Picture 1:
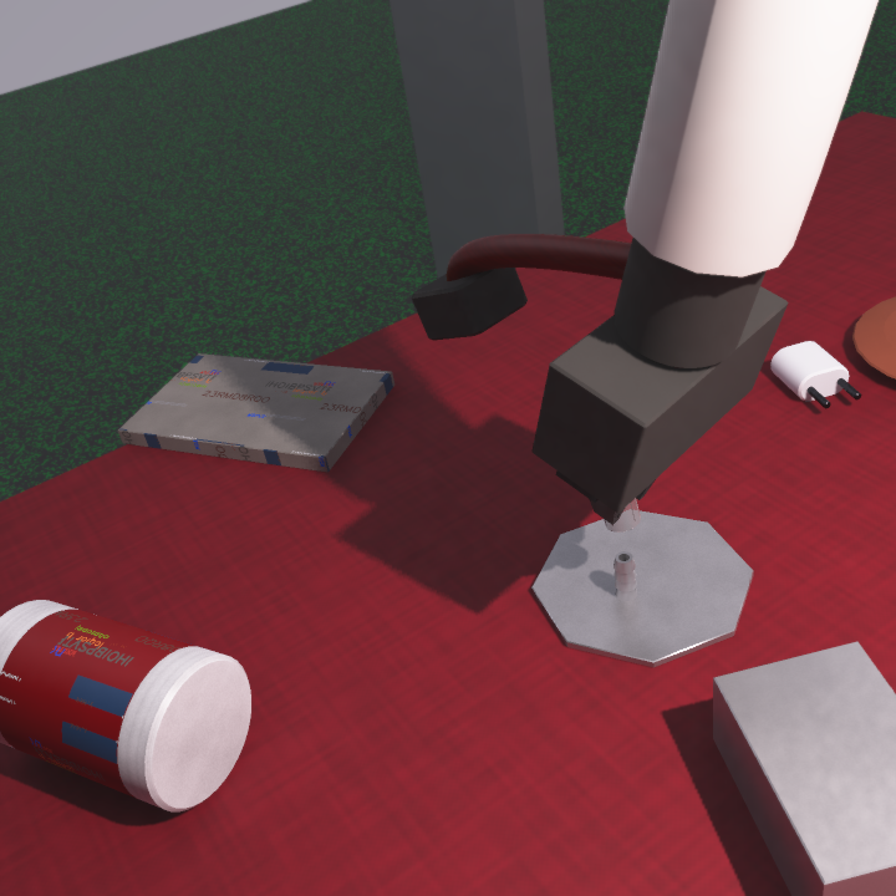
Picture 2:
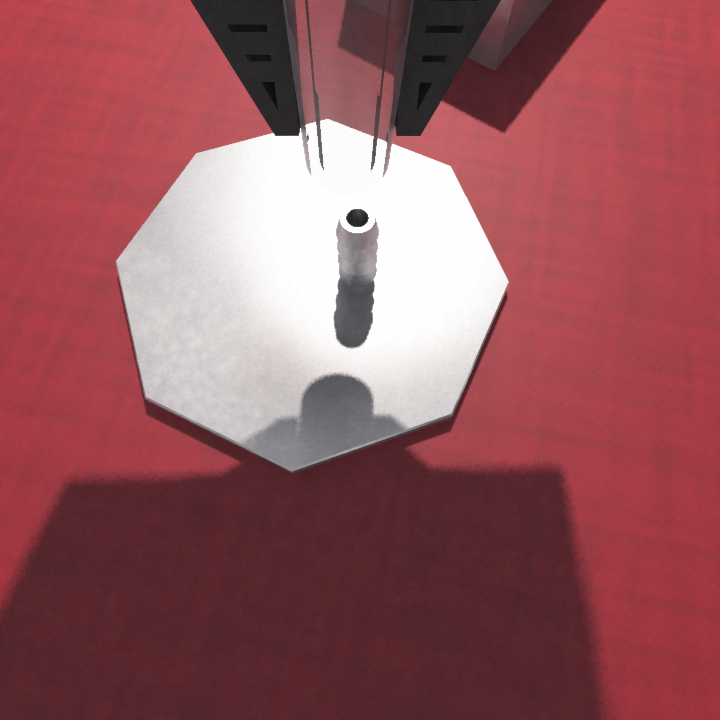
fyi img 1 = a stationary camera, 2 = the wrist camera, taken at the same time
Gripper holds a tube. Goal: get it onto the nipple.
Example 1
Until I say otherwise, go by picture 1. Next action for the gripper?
Tilt the tube's upper end 9° right and 6° closer to the camera, pivoting on its leading end. Move the tube 0.8 mm left and 1.8 mm closer to the camera. Then push it straight on.
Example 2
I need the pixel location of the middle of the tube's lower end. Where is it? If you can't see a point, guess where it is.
(623, 521)
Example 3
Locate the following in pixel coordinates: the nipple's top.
(624, 557)
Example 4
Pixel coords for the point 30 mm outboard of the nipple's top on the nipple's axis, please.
(620, 508)
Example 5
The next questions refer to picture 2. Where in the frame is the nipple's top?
(357, 217)
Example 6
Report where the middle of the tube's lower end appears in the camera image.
(347, 156)
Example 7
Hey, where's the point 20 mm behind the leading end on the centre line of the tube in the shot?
(347, 86)
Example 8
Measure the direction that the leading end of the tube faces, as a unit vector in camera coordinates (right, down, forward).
[-0.04, 0.17, 0.98]
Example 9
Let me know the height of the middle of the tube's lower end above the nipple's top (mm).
20.2
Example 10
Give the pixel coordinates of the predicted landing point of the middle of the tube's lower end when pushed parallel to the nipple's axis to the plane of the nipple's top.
(349, 219)
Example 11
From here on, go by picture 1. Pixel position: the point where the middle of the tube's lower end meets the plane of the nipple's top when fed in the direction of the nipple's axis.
(625, 554)
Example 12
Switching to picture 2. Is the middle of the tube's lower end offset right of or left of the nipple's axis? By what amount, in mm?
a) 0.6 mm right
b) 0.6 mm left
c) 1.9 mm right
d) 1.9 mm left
d
